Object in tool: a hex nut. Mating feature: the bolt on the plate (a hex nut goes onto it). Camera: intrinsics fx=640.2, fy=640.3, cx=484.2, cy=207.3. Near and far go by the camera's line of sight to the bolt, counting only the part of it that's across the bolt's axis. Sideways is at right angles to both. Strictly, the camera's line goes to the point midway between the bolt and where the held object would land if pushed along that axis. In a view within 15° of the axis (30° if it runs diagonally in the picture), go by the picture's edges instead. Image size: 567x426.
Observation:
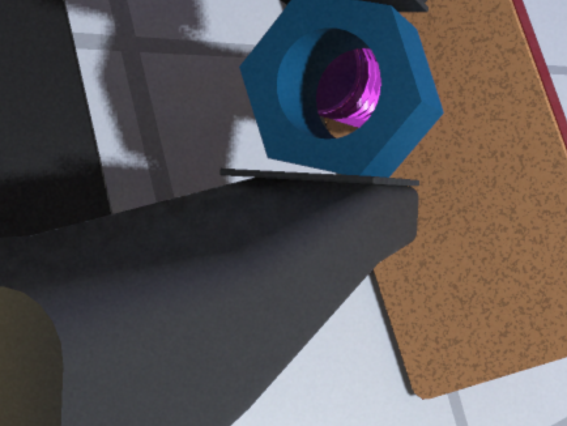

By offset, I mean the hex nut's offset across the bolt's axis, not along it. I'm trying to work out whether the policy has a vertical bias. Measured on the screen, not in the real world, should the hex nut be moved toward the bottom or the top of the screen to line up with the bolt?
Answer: Top
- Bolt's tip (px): (319, 69)

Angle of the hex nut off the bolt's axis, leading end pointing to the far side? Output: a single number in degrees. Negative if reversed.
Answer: 5
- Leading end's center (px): (361, 97)
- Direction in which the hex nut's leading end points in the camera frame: [0.18, -0.02, 0.98]
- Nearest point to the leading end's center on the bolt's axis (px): (313, 66)
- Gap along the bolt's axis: 2.3 mm

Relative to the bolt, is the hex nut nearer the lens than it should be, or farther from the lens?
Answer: Nearer
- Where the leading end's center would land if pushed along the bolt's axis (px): (367, 99)
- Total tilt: 5°
